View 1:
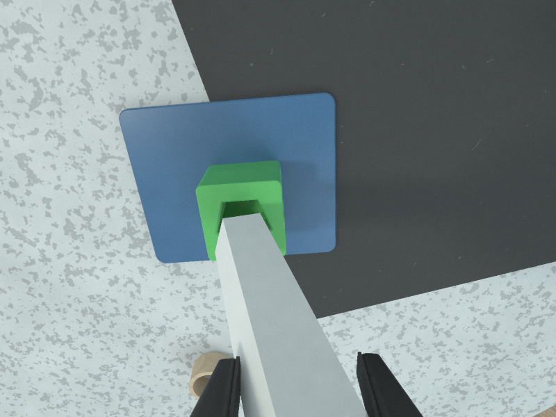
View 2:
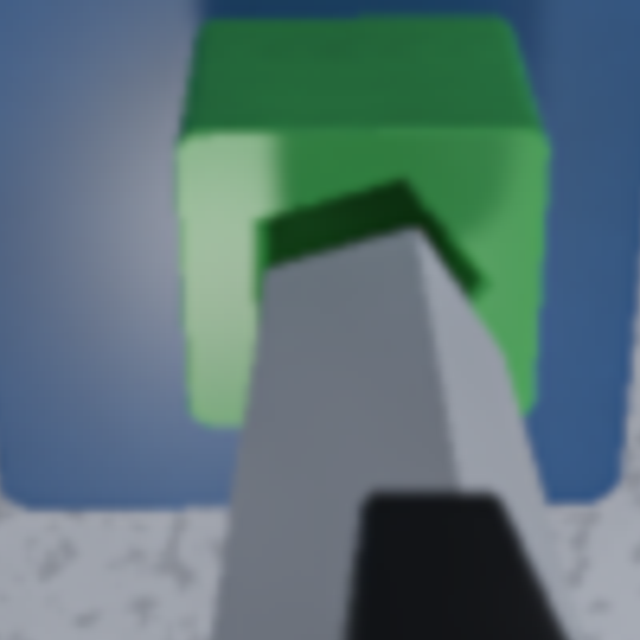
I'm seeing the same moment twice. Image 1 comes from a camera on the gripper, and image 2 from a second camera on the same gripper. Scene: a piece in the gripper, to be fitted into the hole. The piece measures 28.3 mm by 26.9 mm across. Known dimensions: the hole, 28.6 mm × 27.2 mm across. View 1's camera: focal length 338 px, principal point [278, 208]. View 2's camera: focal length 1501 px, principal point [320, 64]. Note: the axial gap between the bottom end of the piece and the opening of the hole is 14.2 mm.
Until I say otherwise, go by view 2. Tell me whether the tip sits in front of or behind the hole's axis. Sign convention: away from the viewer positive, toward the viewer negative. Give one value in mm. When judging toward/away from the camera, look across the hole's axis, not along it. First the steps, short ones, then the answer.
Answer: View 2: tip at [369, 344], hole at [361, 285]
View 1: tip at [243, 237], hole at [242, 223]
Let g be the gap along the axis, d the offset away from view 2's camera, and s the offset to the right in view 2
s ≈ 0.6 mm
In view 2 it looks 6.7 mm out along the axis: 0.55 g + 0.84 d = 6.7
In view 1 it looks 1.5 mm across the axis (right is positive): -0.94 d + 0.33 s = 1.5
Solving: g = 14.3 mm, d = -1.4 mm
Answer: -1.4
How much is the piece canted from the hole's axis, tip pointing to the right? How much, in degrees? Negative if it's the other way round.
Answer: 0
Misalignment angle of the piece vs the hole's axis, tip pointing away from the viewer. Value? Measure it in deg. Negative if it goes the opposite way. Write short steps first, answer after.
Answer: Tip at [369, 344]
30 mm back along its center line: [376, 462]
If it were straight, that would be at [382, 530]
The difference has a component of 61.9 px toward the viewer
At about 8.3 px/mm, that's 61.9 / 8.3 = 7.5 mm
Its rear end leans asin(7.5 / 30) = 14° that way, so its tip points away from the viewer
Answer: 14
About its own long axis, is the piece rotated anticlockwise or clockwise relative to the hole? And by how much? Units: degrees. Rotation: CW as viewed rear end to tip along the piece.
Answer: 2° clockwise
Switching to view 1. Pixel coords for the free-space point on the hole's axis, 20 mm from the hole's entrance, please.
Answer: [239, 243]
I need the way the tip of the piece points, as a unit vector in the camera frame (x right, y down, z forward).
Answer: [-0.25, -0.37, 0.89]
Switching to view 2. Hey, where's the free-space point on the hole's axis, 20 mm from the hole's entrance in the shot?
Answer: [367, 385]
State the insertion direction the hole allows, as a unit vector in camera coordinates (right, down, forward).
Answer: [-0.01, -0.42, 0.91]
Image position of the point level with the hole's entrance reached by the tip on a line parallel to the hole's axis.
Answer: [365, 275]
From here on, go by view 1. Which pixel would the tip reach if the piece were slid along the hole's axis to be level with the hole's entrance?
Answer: [245, 223]
